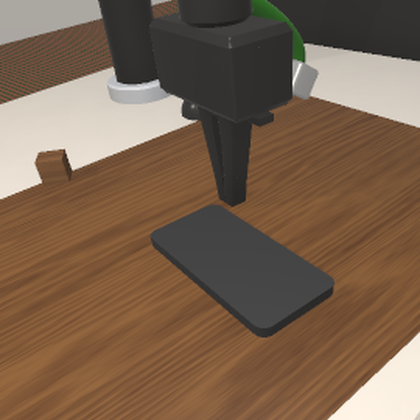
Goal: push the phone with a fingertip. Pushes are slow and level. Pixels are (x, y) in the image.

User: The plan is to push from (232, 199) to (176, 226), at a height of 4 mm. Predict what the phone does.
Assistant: It slides, and turns counterclockwise by about 25° (seen from above).
